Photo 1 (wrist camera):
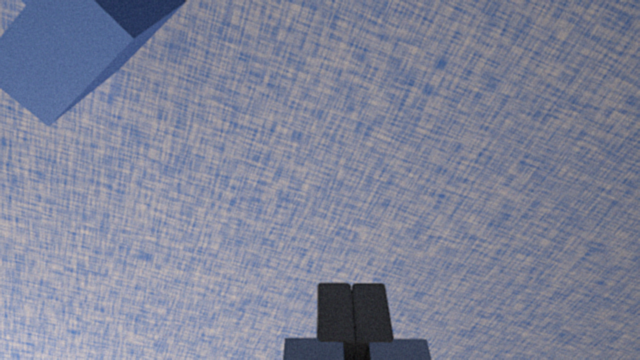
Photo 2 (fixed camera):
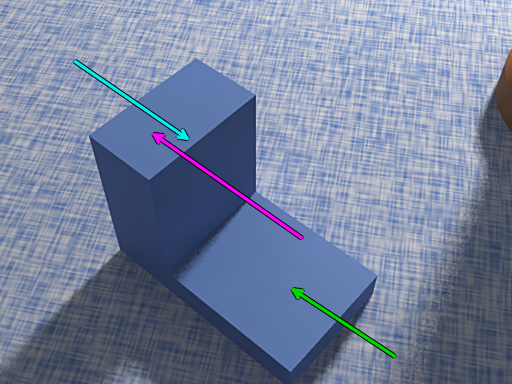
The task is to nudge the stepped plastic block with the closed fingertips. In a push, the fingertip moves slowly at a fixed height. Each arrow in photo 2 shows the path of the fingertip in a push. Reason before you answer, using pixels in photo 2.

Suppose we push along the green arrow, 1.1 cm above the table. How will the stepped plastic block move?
Center of mass: (209, 209)
Path: (394, 356) to (293, 289)
Looking along the push, its line passes 0.1 cm left of the center of mass.
That leaves almost no lever to turn it.
Answer: It slides along with almost no turn.
